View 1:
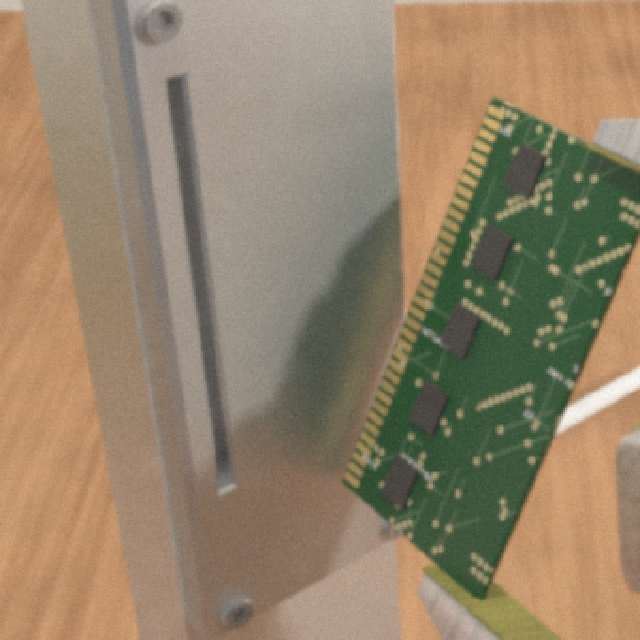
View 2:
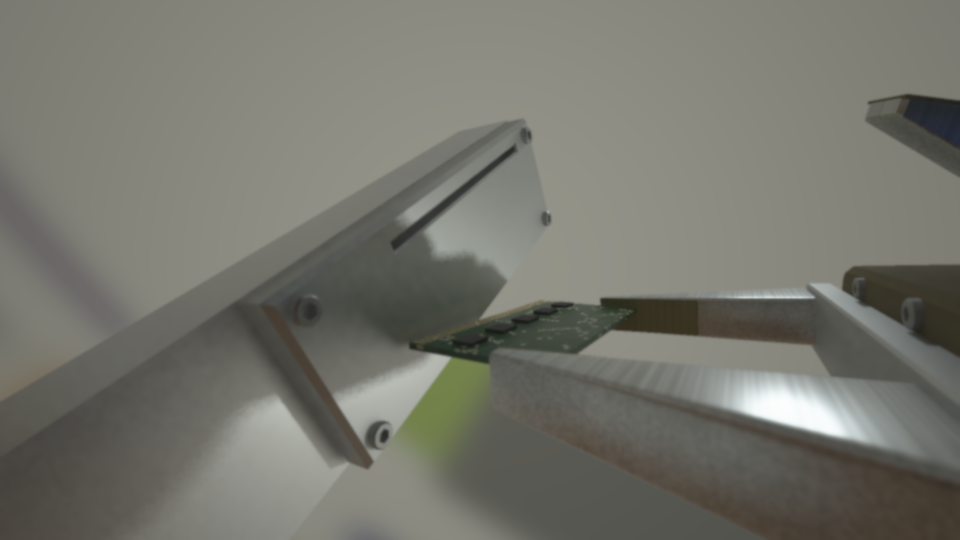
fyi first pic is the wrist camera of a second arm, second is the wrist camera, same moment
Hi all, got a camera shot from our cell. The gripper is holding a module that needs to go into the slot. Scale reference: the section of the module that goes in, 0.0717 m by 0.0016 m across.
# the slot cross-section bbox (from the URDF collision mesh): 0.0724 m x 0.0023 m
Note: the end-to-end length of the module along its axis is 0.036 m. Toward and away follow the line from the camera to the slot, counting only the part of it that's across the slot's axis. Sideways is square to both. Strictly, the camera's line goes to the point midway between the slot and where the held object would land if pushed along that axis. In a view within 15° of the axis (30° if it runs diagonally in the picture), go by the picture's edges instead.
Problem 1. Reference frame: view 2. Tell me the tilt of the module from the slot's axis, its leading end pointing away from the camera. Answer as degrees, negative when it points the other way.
1
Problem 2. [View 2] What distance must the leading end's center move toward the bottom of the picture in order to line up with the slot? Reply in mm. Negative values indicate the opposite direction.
-40.2
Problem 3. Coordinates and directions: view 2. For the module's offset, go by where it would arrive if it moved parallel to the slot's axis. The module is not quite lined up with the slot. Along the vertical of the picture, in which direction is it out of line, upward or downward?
Downward
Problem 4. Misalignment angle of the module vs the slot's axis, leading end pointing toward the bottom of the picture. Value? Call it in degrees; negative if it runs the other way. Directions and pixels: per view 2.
-2
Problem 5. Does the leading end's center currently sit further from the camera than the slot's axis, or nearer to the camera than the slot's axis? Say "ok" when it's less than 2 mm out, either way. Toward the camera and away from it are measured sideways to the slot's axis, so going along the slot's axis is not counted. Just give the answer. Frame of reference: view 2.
Further
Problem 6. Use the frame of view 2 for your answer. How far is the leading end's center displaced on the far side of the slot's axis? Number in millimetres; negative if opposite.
6.6
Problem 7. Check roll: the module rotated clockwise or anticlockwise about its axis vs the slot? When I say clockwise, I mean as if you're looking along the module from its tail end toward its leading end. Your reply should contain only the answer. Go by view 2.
Clockwise
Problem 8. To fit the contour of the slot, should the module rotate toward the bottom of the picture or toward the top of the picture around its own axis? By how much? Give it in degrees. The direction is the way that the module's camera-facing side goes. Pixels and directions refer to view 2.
Down, 28°
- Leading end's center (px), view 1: (416, 295)
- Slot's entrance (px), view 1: (204, 302)
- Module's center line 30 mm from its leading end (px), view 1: (540, 380)
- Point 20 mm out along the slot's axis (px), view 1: (277, 363)
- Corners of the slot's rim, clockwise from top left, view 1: (169, 87), (183, 82), (233, 481), (221, 487)
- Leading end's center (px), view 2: (489, 319)
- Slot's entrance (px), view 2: (468, 187)
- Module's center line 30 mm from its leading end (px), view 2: (582, 330)
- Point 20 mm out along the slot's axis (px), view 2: (529, 178)
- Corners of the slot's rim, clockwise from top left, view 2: (394, 241), (514, 145), (516, 151), (398, 249)
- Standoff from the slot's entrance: 2.0 mm
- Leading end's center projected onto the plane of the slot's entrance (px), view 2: (483, 318)
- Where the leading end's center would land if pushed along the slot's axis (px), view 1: (409, 291)
